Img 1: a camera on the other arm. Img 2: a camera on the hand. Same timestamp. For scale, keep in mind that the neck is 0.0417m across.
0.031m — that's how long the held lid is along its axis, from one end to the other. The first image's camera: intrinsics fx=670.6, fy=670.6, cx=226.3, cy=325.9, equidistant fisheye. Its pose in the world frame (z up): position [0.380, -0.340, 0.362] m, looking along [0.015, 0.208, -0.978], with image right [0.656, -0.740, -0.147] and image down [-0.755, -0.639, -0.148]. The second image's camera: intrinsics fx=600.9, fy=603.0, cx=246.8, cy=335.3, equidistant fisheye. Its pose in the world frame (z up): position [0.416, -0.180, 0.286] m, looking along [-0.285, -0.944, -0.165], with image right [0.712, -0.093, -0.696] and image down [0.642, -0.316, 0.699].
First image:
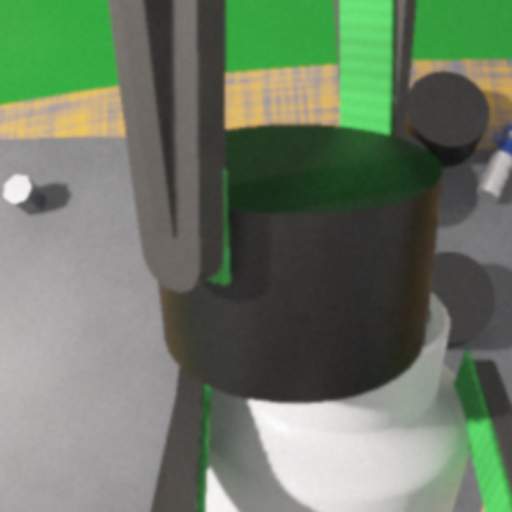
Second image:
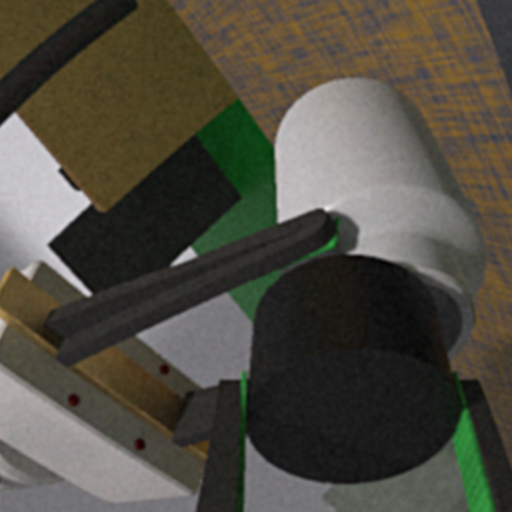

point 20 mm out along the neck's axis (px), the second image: (411, 391)
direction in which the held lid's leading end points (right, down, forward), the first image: [0.05, 0.85, 0.52]
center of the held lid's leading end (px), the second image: (345, 329)
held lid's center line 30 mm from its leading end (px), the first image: (294, 163)
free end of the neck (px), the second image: (398, 332)
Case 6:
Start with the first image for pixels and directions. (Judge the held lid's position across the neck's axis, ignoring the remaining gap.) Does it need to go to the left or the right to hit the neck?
right
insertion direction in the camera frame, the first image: [0.00, 0.86, 0.51]
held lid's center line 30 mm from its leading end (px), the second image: (353, 423)
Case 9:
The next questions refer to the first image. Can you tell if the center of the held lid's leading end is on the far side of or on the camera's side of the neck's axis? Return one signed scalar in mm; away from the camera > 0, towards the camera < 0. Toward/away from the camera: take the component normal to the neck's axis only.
-11
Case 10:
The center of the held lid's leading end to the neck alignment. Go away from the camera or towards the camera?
away
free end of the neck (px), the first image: (344, 304)
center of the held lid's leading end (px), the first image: (294, 324)
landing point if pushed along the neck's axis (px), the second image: (345, 325)
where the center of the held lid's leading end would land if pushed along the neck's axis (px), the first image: (294, 330)
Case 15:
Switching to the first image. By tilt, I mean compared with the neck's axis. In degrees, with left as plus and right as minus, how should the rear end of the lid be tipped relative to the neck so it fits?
-2°
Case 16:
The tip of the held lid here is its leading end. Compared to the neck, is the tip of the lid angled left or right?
Right.
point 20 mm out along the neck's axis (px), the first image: (352, 207)
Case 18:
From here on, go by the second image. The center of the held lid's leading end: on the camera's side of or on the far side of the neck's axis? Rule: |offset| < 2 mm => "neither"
camera's side
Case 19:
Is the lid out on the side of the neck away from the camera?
No
